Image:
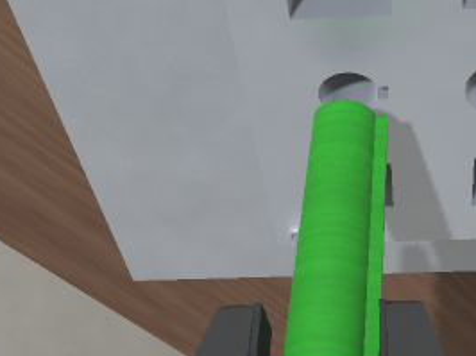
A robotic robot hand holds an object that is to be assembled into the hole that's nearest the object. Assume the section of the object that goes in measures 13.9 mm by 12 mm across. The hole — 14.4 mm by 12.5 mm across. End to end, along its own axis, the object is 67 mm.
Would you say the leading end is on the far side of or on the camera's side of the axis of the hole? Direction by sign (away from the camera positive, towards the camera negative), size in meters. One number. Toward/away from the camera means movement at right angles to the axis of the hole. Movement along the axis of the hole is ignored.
-0.006
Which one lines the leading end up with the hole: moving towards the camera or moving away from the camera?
Away
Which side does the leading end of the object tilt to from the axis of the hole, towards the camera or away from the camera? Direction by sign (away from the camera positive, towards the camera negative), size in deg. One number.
-5
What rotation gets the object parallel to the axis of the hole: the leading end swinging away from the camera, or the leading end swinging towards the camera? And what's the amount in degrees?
Away, 5°
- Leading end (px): [345, 117]
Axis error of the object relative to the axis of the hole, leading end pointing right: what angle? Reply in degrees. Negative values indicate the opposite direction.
2
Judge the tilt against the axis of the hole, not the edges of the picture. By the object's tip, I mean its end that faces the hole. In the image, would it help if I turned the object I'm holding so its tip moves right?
No
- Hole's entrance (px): [348, 94]
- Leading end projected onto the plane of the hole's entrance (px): [347, 74]
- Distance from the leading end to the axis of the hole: 0.006 m
